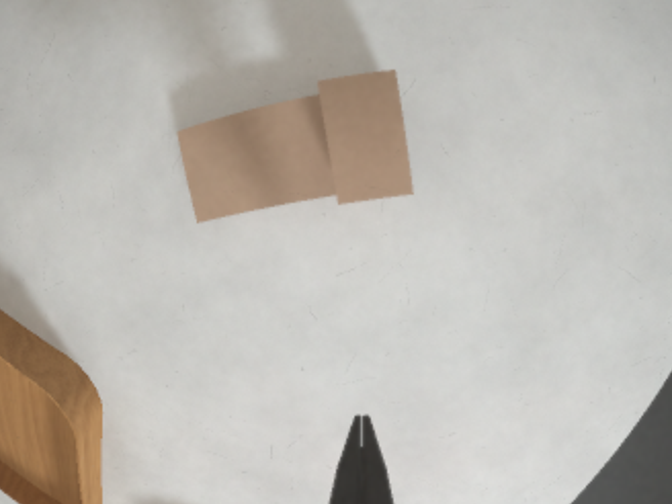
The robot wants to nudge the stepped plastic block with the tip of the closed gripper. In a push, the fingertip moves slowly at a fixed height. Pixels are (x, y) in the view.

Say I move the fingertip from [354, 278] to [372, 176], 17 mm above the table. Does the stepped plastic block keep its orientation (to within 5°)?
No
